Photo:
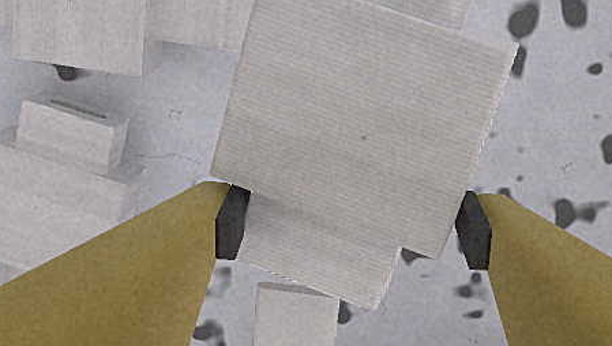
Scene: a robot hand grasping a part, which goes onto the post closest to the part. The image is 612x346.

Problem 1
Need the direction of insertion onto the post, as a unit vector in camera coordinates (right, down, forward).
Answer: [-0.12, 0.94, 0.33]
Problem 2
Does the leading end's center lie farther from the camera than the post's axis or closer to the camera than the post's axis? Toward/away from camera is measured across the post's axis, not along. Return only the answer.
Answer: Closer
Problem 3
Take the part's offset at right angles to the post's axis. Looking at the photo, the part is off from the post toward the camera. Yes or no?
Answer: Yes
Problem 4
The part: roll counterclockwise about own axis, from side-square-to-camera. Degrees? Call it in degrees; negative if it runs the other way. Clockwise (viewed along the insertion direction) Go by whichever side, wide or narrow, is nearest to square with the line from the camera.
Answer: -9
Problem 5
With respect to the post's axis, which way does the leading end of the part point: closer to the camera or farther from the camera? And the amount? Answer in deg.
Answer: 1° farther
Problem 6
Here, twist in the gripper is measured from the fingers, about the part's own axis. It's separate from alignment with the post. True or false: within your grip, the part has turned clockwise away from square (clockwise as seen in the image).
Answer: True
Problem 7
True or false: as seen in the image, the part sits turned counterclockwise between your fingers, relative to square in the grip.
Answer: False
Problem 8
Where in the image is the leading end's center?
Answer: [313, 272]
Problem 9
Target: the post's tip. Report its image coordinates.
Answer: [298, 289]
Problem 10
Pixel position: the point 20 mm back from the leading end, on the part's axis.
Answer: [361, 116]
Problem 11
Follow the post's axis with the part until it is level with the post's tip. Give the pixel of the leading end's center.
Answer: [309, 303]
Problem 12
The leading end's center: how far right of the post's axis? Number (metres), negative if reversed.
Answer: 0.0015
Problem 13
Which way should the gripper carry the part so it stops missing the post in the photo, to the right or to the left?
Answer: It should carry it to the left.
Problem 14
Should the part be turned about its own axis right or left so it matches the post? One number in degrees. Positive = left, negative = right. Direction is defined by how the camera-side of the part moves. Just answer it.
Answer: -9
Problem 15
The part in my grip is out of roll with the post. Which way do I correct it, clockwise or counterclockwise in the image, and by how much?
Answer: Counterclockwise, by 9°.
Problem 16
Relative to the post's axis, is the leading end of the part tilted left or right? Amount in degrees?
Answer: 10° left
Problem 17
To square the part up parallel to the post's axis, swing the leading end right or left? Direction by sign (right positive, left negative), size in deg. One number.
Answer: 10
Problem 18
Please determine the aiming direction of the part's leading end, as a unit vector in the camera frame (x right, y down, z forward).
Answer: [-0.30, 0.90, 0.33]
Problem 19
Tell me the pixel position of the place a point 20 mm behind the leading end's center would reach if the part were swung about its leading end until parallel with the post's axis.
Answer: [330, 109]
